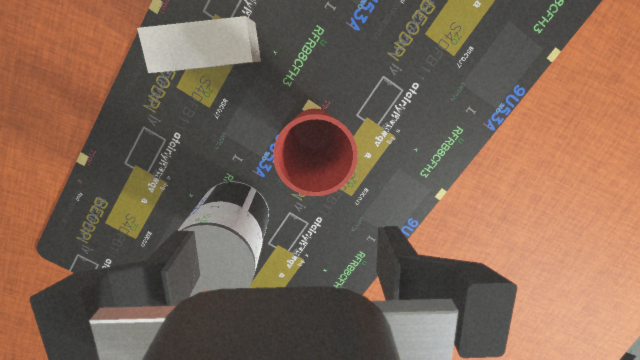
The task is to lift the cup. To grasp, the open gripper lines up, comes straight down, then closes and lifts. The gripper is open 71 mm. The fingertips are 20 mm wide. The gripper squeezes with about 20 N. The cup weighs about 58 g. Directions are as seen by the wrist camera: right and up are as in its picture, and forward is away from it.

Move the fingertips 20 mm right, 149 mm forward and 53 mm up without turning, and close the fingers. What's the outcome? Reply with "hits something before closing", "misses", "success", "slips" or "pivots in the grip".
hits something before closing
